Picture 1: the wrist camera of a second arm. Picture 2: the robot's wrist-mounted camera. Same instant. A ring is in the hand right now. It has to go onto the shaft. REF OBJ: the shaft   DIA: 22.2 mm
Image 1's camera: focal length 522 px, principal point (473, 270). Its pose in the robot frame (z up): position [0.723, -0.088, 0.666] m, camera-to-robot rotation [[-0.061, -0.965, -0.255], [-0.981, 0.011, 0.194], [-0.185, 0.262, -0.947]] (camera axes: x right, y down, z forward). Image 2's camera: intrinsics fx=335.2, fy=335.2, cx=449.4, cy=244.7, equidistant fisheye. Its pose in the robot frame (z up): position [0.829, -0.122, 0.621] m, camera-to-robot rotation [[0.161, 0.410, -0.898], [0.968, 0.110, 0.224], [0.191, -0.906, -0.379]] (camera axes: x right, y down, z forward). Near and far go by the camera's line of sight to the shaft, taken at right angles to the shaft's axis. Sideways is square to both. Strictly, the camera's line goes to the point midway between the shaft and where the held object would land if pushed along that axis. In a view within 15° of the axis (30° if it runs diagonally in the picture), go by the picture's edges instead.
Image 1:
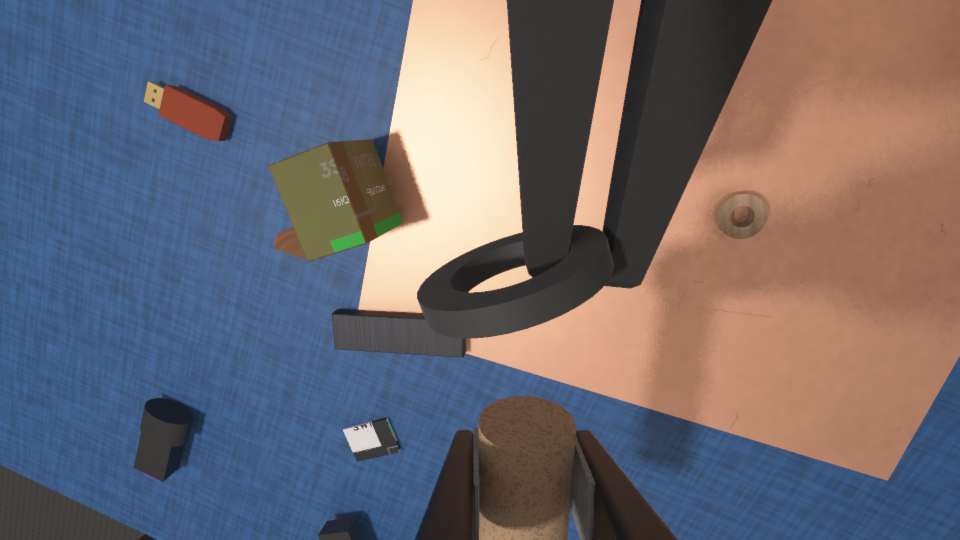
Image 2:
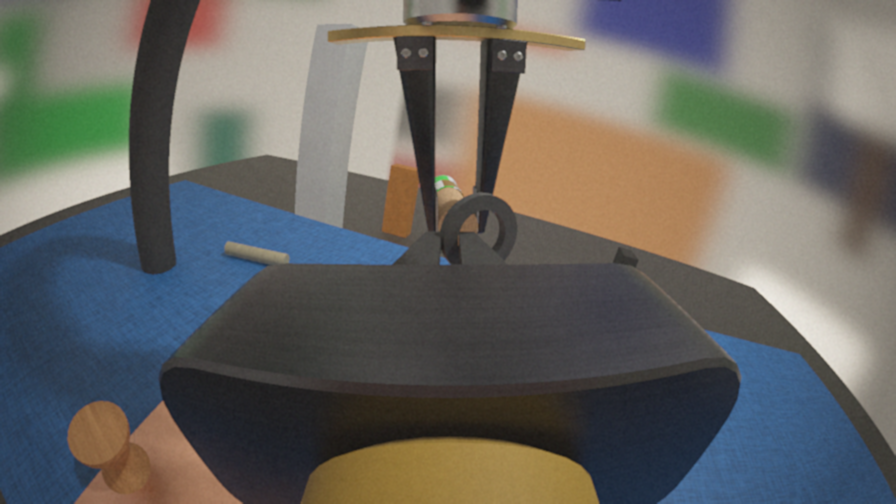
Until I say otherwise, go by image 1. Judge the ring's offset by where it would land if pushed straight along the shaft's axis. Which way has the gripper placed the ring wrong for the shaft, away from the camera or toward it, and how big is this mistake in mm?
Toward the camera, 8.5 mm.
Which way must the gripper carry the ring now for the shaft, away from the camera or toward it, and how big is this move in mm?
Away from the camera, 8.5 mm.
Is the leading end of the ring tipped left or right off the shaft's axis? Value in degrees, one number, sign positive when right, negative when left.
19
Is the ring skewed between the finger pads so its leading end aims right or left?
Right
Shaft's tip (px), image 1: (526, 422)
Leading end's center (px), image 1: (517, 288)
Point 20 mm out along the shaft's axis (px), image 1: (530, 343)
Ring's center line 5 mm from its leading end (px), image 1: (509, 265)
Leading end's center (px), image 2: (476, 232)
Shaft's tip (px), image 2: (458, 226)
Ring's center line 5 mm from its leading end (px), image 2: (482, 236)
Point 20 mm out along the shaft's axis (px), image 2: (463, 238)
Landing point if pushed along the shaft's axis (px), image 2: (465, 212)
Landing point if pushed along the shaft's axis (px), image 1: (512, 445)
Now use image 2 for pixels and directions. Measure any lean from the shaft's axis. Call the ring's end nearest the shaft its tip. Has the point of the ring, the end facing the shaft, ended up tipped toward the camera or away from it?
Toward the camera
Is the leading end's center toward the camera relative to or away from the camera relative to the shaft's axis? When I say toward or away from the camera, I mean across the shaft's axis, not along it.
Toward
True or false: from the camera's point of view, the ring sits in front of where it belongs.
True
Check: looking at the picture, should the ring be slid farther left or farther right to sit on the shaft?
Farther left
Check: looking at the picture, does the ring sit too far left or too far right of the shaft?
Too far right
